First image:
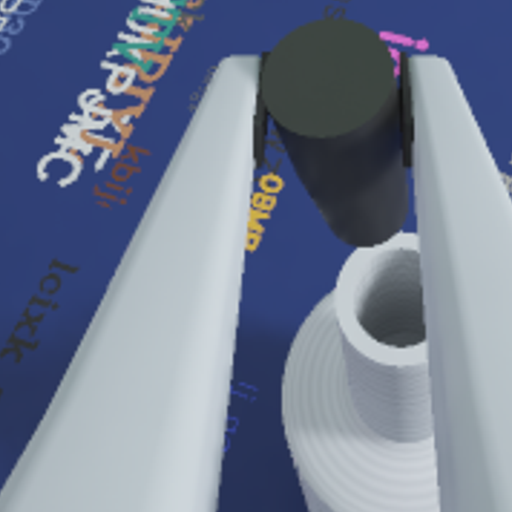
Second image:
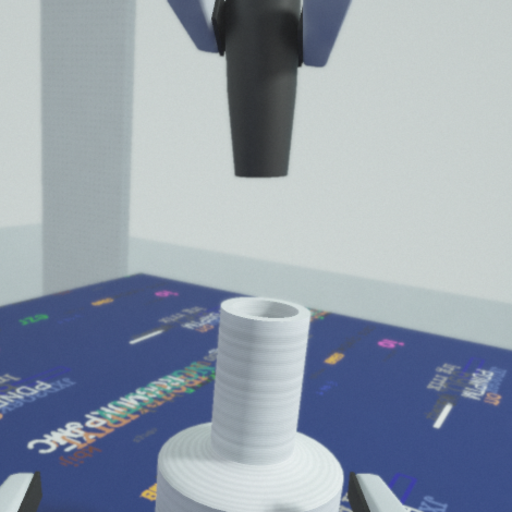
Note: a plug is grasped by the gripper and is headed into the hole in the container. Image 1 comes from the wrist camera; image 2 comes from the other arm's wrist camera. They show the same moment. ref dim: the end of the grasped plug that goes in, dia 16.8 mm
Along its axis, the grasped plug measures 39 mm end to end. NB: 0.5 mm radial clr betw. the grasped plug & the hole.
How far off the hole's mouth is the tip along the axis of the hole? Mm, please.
34 mm
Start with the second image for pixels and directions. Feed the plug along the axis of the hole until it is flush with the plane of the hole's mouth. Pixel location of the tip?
(249, 306)
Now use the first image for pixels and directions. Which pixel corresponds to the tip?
(366, 205)
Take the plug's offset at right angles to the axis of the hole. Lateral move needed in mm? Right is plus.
4 mm
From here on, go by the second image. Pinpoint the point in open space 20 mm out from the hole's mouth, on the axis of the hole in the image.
(273, 233)
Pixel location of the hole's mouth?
(265, 308)
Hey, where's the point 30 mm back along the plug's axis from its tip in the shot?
(262, 44)
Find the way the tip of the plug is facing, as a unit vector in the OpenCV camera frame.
[0.02, 0.95, 0.32]
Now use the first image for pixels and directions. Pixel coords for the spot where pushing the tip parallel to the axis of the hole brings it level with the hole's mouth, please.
(376, 297)
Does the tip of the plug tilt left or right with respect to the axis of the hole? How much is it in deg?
right, 5 degrees
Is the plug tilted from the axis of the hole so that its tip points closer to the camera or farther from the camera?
farther
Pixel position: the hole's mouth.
(400, 296)
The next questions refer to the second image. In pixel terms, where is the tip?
(261, 175)
